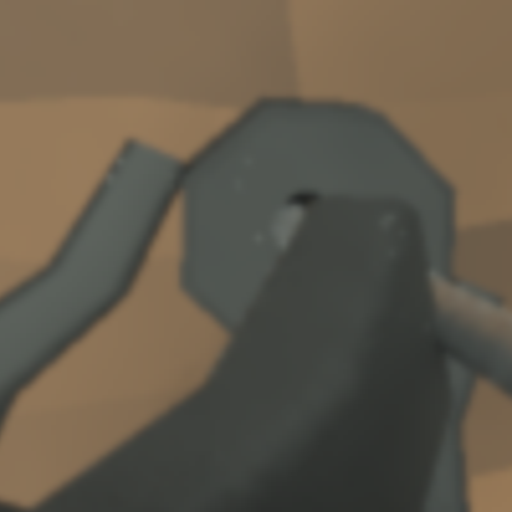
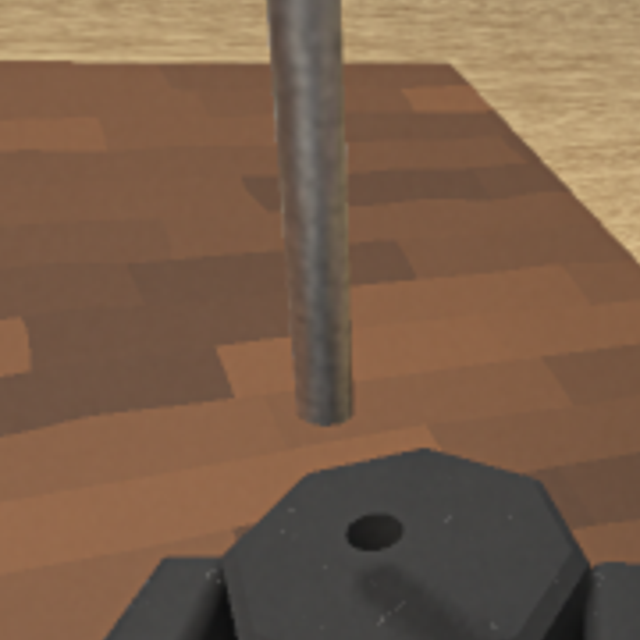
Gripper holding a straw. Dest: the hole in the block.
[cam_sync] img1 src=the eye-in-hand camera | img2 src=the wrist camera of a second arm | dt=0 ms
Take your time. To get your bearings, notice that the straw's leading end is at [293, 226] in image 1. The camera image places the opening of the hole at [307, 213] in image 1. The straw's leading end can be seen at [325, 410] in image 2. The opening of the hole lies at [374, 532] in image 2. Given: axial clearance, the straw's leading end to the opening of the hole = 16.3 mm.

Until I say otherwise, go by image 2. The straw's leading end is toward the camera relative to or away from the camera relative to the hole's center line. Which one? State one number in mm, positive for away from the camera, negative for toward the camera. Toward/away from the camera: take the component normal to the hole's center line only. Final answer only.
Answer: -0.4

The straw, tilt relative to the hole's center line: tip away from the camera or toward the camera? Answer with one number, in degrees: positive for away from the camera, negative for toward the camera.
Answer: -1.2
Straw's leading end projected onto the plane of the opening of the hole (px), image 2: [352, 538]
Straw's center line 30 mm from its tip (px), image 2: [307, 70]
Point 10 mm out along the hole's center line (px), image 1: [311, 220]
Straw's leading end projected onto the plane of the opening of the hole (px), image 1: [288, 213]
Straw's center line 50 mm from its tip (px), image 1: [384, 280]
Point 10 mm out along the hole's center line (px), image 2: [360, 457]
